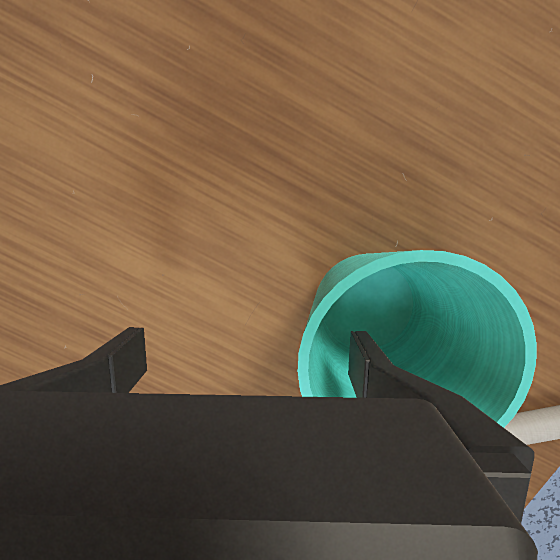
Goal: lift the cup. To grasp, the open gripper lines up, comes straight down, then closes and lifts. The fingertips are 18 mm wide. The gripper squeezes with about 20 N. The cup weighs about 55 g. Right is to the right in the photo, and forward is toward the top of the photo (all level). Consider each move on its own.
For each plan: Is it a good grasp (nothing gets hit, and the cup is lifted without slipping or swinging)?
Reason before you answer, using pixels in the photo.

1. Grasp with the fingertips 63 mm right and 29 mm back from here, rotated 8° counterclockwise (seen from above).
Open fingertips: (304, 429) and (501, 409)
Their height above the table: 54 mm
Way in: clear.
The fingers overlap it by 20 mm from their tips.
They meet a corner or a slope.
That's too steep for friction to hold.
Answer: No

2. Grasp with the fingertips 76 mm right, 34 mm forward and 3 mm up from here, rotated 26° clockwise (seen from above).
Open fingertips: (357, 217) and (547, 315)
Their height above the table: 57 mm
Way in: clear.
The fingers overlap it by 17 mm from their tips.
They meet a corner or a slope.
That's too steep for friction to hold.
Answer: No
